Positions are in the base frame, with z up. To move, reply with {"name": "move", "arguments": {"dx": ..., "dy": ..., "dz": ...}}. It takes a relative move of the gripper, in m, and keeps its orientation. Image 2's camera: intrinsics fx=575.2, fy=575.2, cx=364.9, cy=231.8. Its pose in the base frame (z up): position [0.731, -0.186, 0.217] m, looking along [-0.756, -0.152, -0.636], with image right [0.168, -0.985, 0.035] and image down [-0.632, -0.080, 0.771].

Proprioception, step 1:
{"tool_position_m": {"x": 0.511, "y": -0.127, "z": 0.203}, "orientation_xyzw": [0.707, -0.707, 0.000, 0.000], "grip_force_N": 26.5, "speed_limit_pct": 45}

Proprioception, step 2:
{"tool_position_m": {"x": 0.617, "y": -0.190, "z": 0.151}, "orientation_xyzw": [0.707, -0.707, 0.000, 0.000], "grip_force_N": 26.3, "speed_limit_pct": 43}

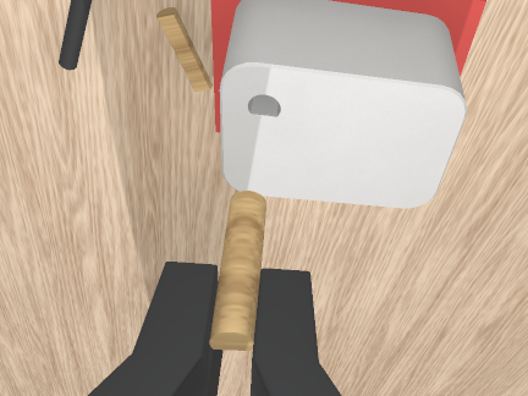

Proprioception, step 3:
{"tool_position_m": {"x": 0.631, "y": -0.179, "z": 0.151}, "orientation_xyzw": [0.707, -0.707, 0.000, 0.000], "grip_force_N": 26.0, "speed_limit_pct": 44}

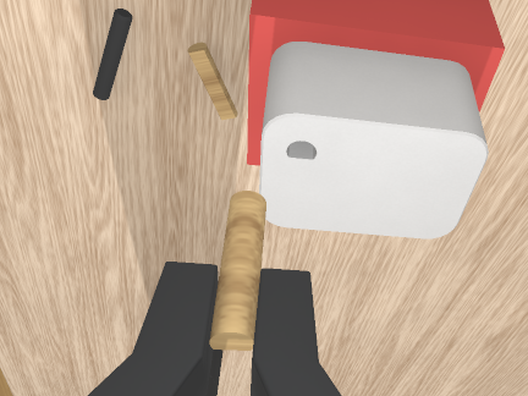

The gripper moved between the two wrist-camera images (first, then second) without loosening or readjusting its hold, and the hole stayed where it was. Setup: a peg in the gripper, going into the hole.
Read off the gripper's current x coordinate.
0.631
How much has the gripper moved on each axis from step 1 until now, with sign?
{"x": 0.120, "y": -0.052, "z": -0.052}
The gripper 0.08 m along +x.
{"name": "move", "arguments": {"dx": 0.080, "dy": 0.000, "dz": 0.000}}
